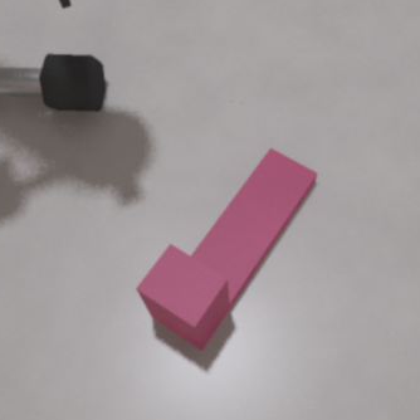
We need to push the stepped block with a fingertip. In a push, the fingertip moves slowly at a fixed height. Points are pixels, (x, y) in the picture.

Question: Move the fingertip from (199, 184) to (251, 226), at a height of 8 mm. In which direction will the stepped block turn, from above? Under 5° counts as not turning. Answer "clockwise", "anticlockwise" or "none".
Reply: clockwise
